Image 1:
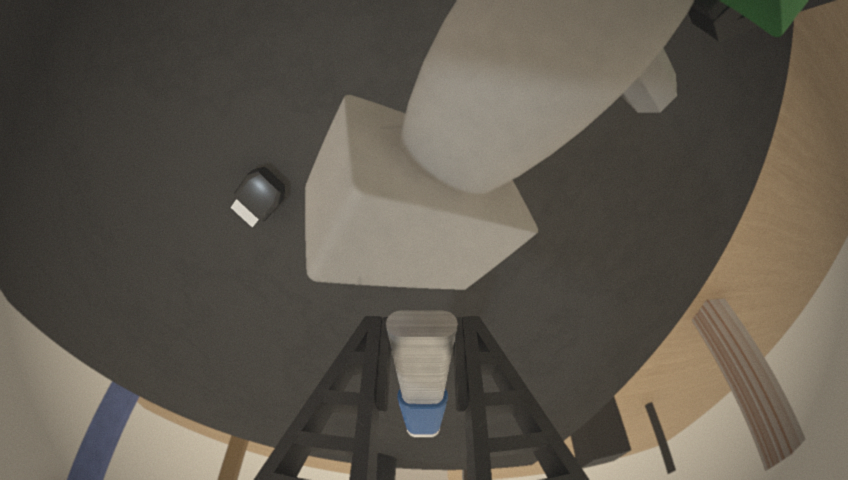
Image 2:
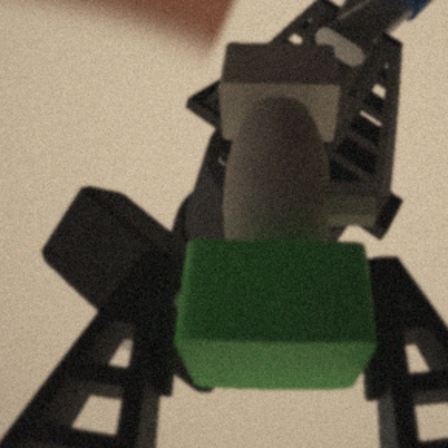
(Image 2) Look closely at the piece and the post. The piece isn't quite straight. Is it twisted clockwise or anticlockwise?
anticlockwise

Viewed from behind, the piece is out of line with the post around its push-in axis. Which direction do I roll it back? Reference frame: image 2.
Clockwise

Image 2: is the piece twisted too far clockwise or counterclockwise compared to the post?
counterclockwise

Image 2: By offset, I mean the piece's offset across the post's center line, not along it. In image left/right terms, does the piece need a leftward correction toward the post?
No

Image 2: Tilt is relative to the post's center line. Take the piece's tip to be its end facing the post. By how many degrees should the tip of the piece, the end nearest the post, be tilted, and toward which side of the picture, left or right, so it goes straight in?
28° to the right

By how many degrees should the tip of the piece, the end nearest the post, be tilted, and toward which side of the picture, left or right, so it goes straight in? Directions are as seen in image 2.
28° to the right

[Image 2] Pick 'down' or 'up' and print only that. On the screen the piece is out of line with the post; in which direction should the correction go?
down

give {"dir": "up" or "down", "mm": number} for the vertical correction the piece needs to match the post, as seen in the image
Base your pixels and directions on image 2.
{"dir": "down", "mm": 2}

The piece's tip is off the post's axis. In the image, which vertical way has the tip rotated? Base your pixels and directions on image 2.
Up
